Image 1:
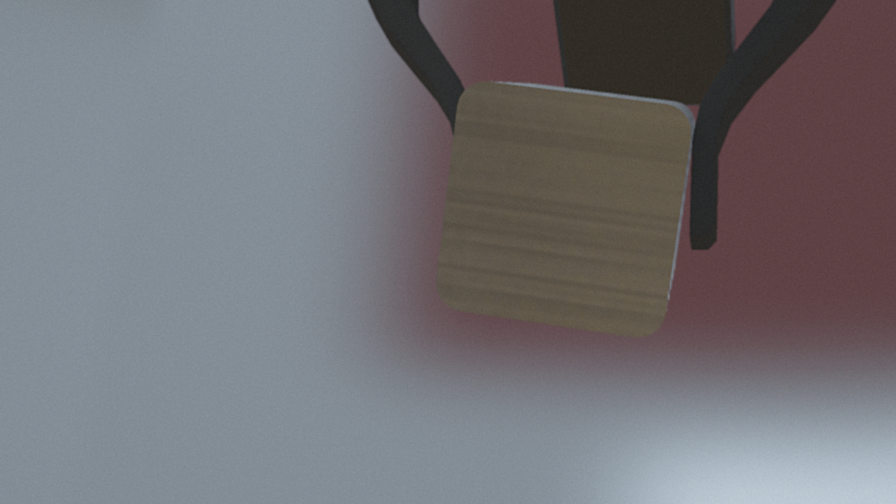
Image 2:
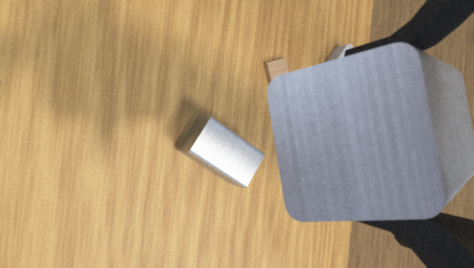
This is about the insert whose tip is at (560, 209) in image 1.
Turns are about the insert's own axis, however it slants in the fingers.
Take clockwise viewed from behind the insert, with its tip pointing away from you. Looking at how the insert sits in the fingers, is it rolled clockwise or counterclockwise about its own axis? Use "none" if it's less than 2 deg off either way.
Counterclockwise

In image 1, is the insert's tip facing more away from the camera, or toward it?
Toward
